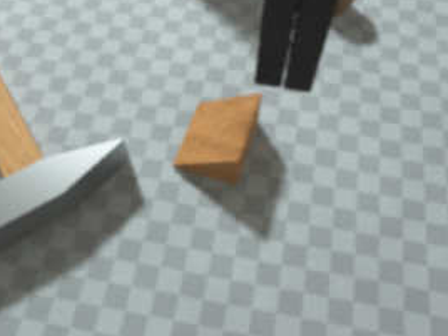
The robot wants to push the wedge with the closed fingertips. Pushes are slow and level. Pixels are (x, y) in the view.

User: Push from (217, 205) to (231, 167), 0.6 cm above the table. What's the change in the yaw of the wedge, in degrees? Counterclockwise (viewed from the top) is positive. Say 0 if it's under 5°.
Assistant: 11
